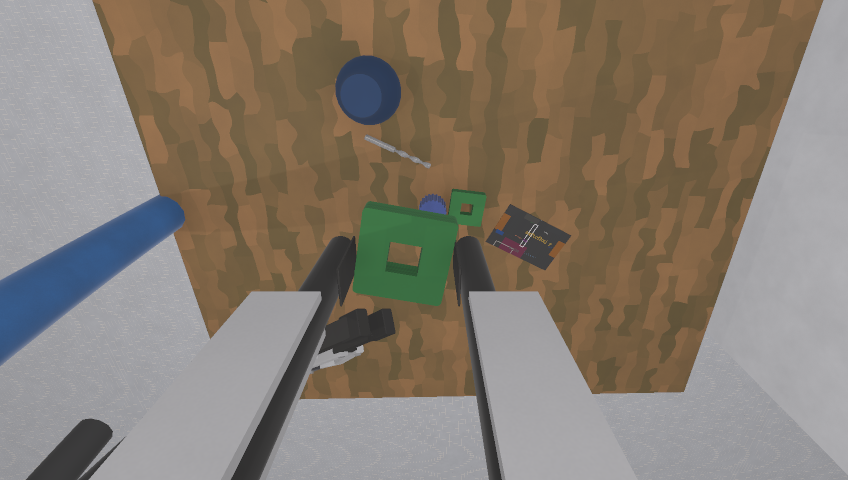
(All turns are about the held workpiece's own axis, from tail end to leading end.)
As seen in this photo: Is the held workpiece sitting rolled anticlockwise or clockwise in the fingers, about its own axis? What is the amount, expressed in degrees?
Clockwise, 11°
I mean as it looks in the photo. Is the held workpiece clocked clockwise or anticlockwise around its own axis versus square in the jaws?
Clockwise
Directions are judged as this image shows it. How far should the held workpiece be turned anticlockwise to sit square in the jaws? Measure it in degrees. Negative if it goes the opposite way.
+11
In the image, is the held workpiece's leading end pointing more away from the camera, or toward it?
Away
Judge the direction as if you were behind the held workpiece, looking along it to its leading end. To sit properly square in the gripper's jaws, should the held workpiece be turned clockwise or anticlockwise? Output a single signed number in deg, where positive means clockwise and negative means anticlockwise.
-11
